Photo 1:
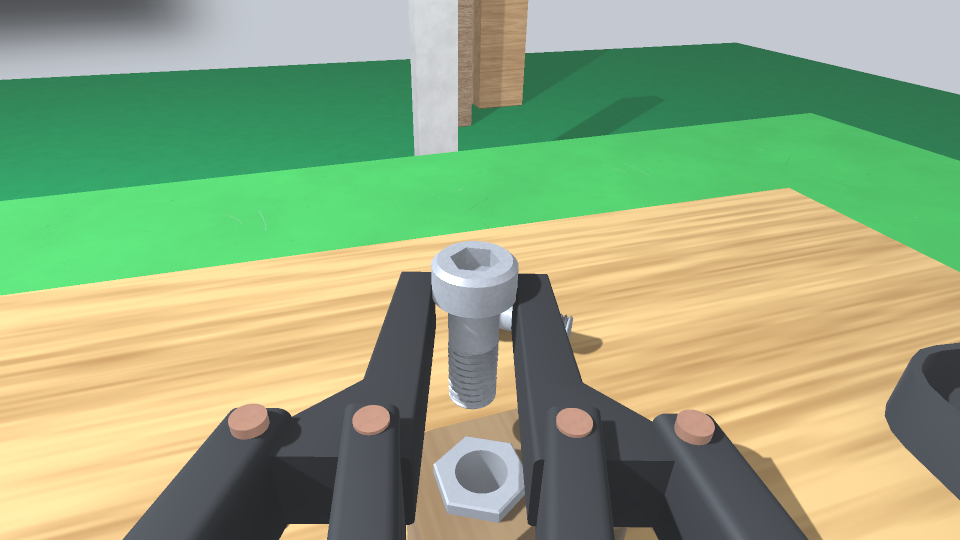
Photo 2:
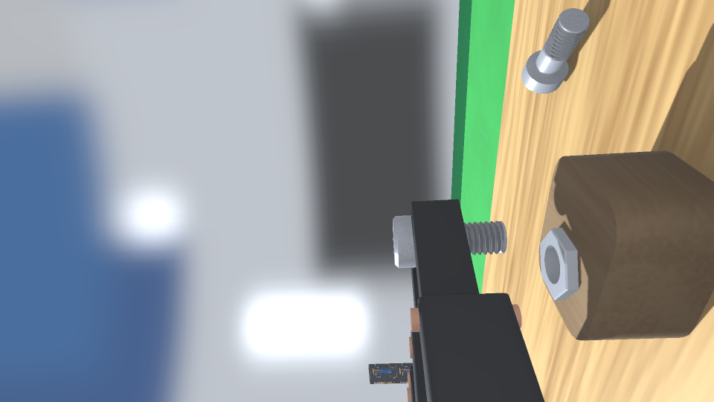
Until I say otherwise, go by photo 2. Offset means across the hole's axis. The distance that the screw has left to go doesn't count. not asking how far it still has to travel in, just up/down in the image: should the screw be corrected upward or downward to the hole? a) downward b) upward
a

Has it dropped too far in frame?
No

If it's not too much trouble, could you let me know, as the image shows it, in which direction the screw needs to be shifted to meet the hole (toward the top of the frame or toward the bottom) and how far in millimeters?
Toward the bottom of the frame, 8 mm

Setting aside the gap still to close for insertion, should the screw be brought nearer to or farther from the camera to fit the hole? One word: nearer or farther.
nearer

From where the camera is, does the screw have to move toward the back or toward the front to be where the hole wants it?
front
